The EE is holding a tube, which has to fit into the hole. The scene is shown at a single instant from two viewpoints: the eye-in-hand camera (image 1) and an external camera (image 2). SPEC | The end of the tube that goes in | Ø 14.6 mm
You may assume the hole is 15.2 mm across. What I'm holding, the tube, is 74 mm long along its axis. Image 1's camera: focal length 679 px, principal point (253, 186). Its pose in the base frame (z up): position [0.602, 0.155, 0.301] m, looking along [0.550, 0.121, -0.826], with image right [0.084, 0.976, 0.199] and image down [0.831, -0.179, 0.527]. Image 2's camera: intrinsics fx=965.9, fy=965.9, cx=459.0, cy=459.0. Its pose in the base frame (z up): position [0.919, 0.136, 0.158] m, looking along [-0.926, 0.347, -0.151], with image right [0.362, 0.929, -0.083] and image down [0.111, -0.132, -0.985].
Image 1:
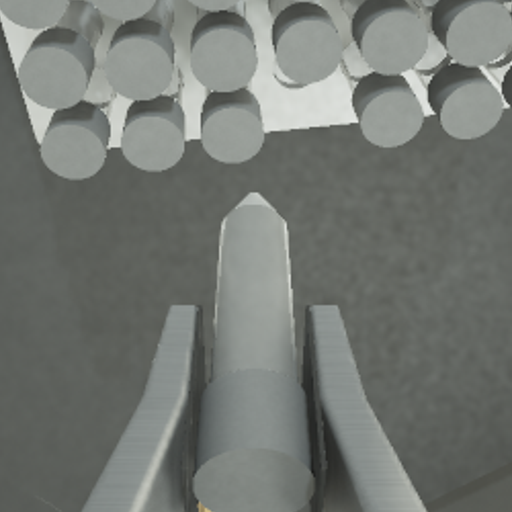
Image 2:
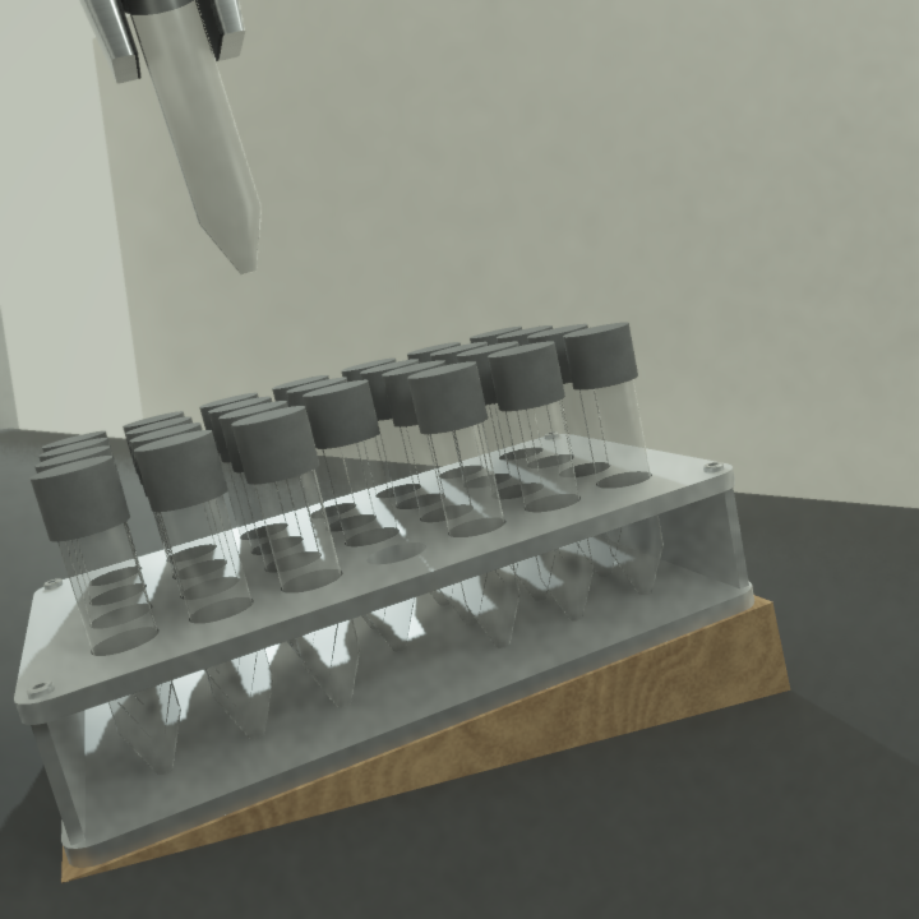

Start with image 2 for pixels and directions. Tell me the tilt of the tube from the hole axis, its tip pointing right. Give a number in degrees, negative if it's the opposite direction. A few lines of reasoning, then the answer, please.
Tip at (248, 272)
50 mm back along its center line: (176, 48)
If it were straight, that would be at (190, 45)
The difference has a component of 14.0 px left
At about 4.64 px/mm, that's 14.0 / 4.64 = 3.0 mm
Its rear end leans asin(3.0 / 50) = 3° that way, so its tip points right
=> +3
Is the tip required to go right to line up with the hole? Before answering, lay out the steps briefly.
Tip at (248, 272), hole at (396, 553)
Gap along the axis ≈ 74.1 mm
Pushed straight in, it lands at (326, 574)
Its miss has a component of 73.1 px left
Scale that way ≈ 4.08 px/mm
Offset = 73.1 / 4.08 = 17.9 mm
=> Yes
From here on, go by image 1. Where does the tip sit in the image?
(253, 198)
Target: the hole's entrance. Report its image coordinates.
(295, 67)
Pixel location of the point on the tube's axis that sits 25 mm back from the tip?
(253, 266)
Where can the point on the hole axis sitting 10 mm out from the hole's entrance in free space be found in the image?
(299, 80)
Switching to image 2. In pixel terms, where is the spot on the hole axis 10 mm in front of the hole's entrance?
(387, 515)
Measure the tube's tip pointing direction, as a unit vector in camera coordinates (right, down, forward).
[0.27, 0.94, 0.20]
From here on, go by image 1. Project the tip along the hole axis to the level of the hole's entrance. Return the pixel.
(240, 71)
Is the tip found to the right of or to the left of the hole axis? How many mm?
17.9 mm left
